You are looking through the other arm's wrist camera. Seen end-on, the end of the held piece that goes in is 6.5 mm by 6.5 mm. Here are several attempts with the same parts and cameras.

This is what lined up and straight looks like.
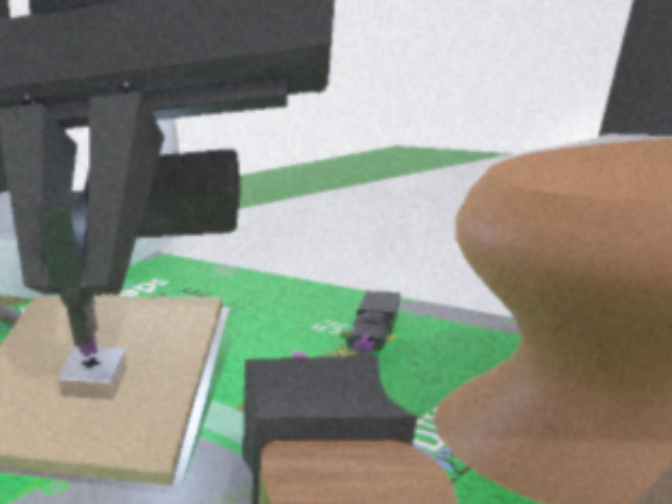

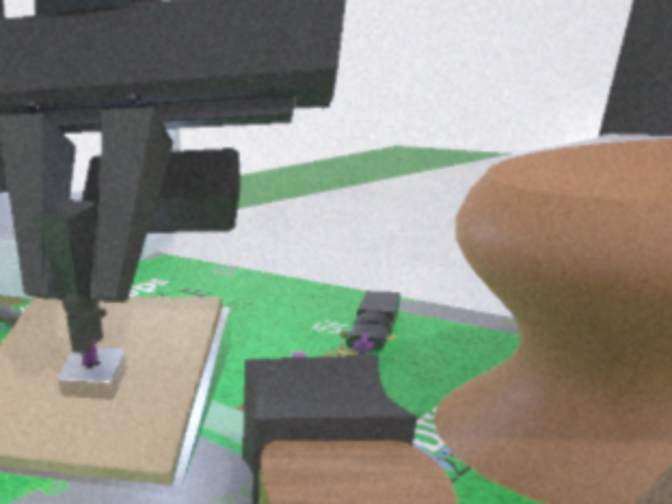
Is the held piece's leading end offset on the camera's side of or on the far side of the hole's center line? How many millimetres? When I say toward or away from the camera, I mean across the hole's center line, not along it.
far side, 1.7 mm
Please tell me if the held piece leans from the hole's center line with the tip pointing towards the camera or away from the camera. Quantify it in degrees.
towards, 1 degree
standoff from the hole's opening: 0.3 mm

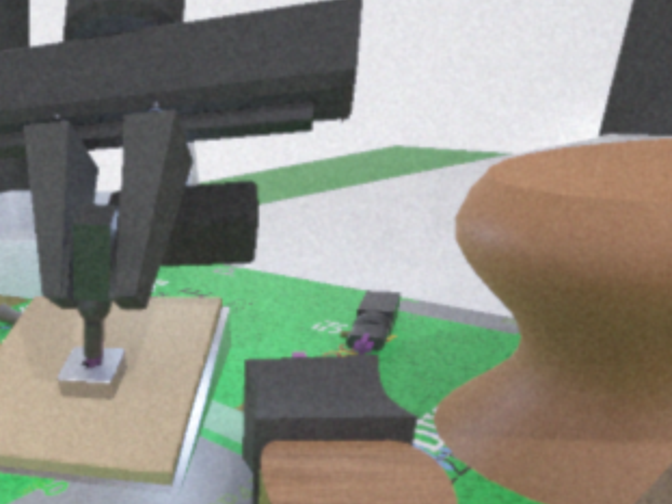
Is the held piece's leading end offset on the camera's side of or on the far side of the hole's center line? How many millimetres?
camera's side, 1.4 mm
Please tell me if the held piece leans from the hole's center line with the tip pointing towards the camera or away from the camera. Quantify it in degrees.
away, 4 degrees
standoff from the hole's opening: 0.9 mm

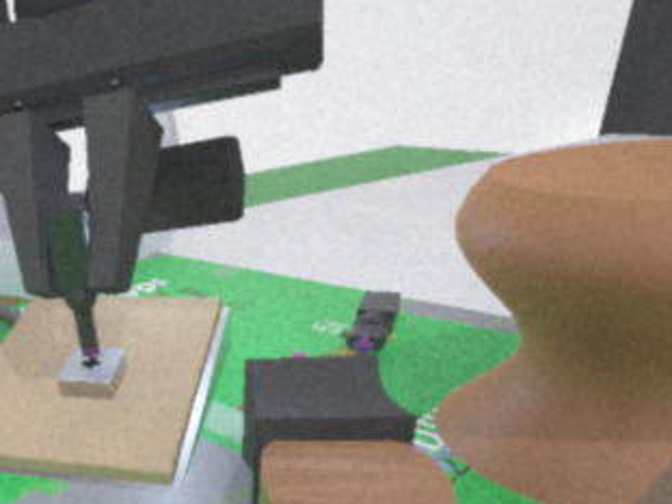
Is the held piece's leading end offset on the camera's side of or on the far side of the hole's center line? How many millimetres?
camera's side, 1.1 mm
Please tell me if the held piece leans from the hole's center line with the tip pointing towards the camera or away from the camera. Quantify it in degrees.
0 degrees
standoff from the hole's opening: 4.3 mm

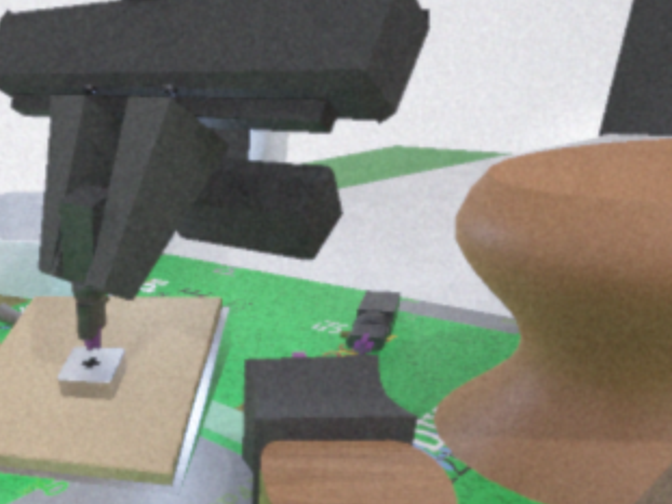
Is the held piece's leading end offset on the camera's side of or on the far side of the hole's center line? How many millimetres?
far side, 4.1 mm
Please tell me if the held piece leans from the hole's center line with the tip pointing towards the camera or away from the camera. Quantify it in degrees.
away, 3 degrees
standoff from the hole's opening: 4.4 mm

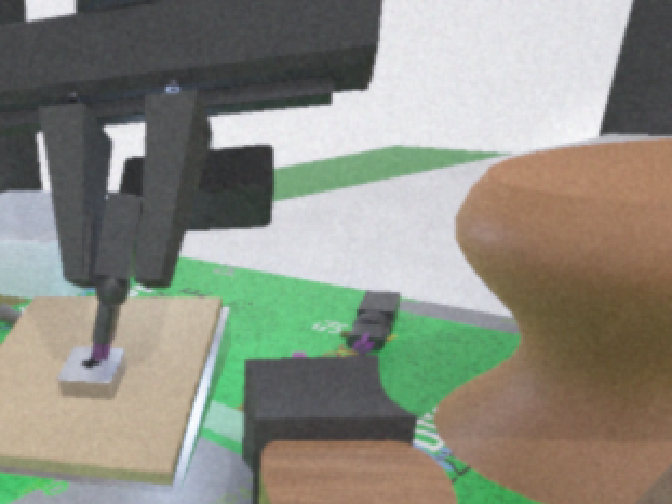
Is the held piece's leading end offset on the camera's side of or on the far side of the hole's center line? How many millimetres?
camera's side, 1.5 mm
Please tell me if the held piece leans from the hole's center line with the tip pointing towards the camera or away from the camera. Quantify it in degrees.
towards, 17 degrees
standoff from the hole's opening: 2.3 mm

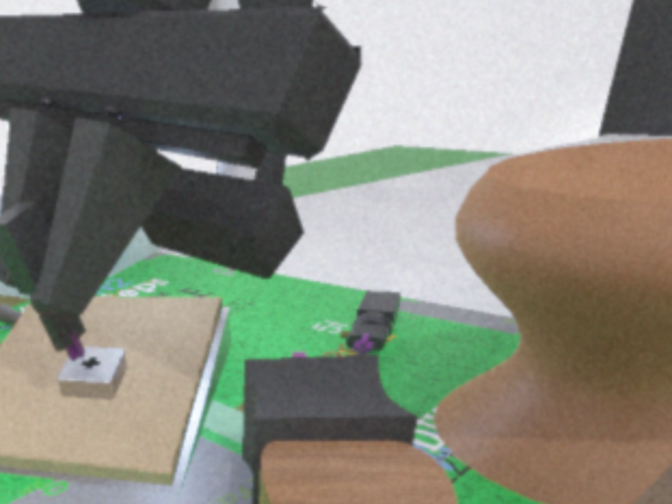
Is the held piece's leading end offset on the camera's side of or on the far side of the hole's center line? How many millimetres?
far side, 2.0 mm
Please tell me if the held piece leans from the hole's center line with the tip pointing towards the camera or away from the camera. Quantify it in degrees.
towards, 6 degrees
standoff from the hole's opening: 2.9 mm

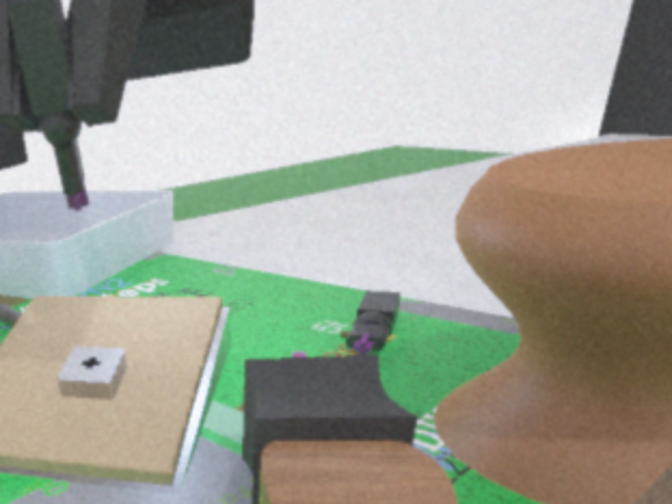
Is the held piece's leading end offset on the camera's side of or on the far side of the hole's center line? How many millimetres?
camera's side, 2.1 mm
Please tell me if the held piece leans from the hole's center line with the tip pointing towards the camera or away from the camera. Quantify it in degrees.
away, 5 degrees
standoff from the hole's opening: 60.5 mm
